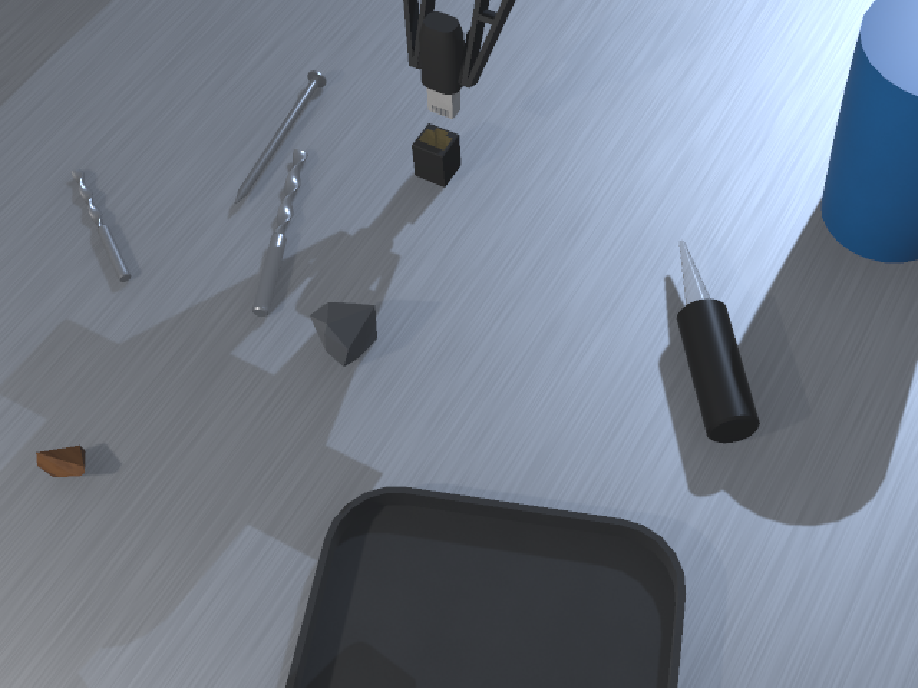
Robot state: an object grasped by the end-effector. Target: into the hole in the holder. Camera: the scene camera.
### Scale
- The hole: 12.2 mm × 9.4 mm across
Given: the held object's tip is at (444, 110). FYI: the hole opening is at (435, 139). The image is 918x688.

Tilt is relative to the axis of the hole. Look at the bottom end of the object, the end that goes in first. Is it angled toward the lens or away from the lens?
toward
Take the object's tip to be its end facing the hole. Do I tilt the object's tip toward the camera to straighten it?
No.
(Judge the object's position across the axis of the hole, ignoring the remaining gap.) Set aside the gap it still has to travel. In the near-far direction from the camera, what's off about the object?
It's too far from the camera.
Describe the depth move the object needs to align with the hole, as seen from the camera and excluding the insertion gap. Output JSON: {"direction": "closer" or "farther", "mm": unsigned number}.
{"direction": "closer", "mm": 6.2}
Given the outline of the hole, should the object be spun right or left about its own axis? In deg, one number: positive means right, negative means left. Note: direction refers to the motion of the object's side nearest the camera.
0
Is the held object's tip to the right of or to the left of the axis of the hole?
Right
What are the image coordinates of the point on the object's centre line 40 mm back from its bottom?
(441, 32)
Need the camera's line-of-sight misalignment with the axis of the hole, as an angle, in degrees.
43°
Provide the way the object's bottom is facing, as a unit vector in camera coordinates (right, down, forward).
[0.02, 0.60, 0.80]
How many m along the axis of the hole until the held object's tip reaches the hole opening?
0.0100 m
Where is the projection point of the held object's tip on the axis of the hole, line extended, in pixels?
(433, 122)
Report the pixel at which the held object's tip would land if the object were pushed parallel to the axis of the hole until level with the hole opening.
(445, 127)
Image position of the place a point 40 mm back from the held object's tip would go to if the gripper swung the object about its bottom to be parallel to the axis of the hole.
(438, 36)
